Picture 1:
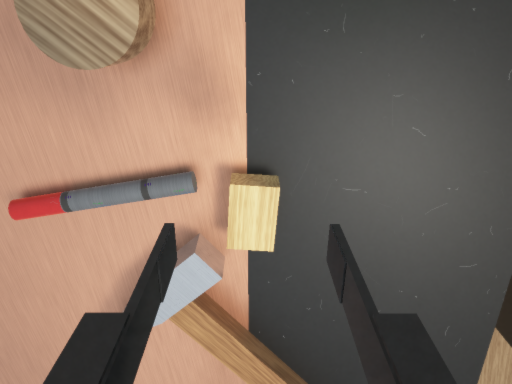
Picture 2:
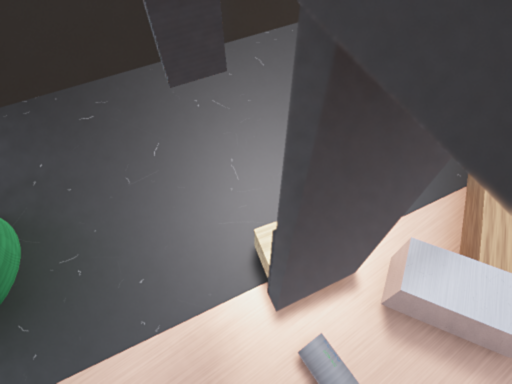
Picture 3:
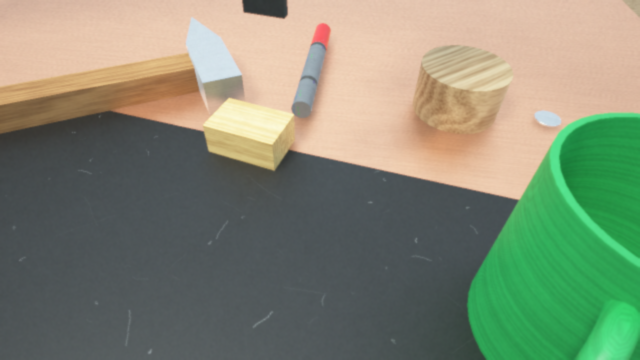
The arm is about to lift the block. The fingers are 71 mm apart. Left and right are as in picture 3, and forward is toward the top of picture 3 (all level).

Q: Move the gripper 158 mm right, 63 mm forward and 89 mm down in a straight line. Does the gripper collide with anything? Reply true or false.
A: true
